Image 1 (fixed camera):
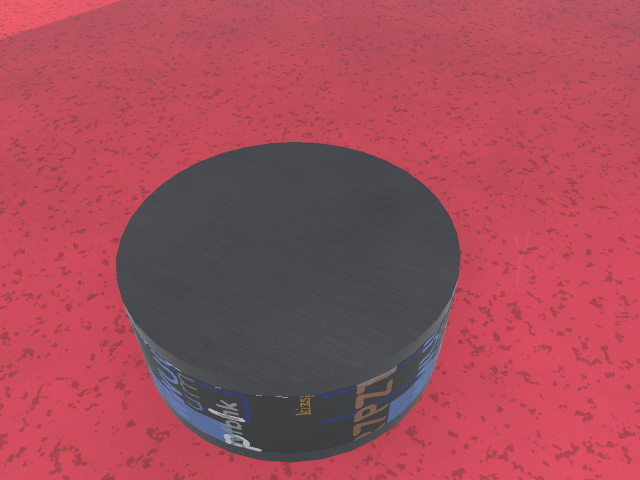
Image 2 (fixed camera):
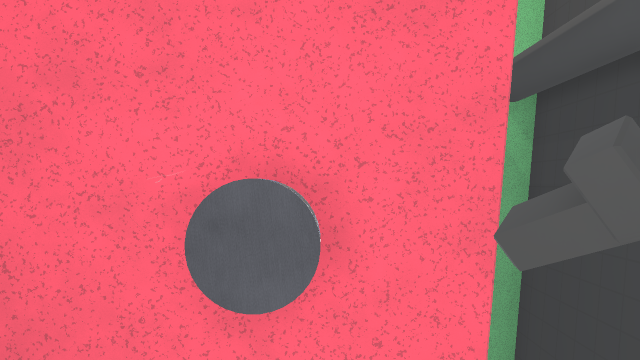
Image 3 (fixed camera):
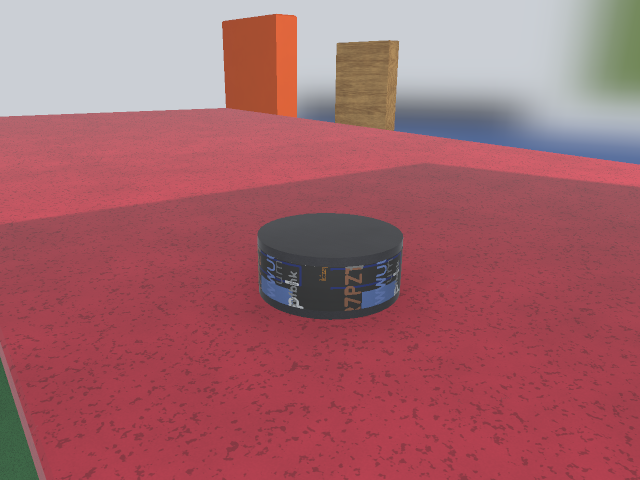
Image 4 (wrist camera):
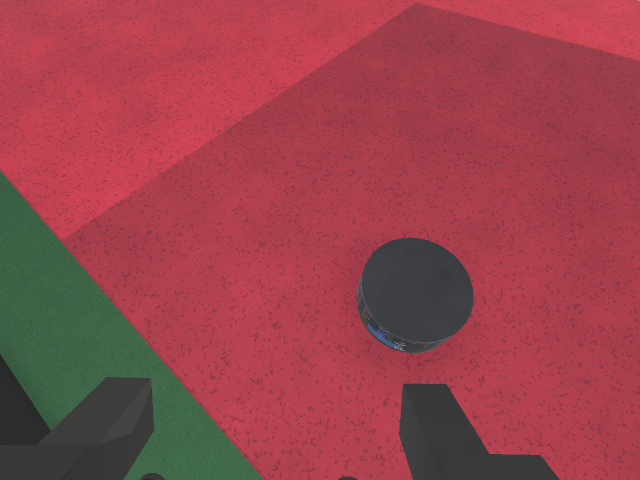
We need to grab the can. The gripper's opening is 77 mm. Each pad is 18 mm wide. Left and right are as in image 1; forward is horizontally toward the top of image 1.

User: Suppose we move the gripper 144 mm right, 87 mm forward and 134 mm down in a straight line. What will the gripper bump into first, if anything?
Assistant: The can
